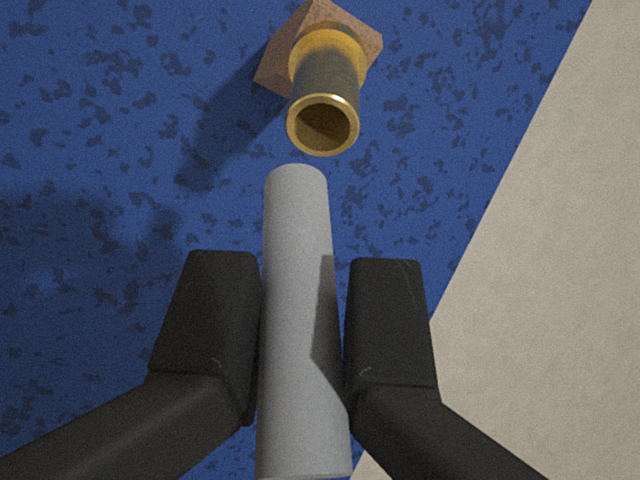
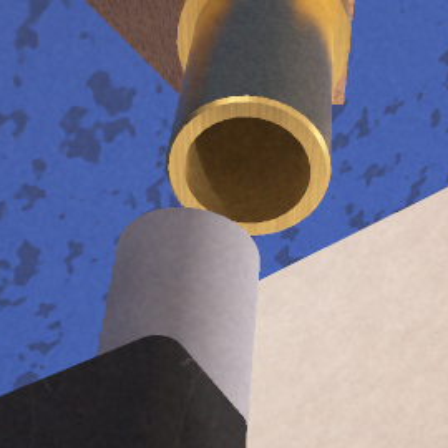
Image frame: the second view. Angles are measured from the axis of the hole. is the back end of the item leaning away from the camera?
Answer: yes
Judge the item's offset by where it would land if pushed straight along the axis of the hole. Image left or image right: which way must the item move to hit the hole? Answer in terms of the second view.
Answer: Image right
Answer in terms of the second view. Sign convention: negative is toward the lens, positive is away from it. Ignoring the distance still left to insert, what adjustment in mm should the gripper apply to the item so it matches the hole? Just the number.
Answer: 2.3
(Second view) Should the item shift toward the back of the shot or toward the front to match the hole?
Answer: Toward the back
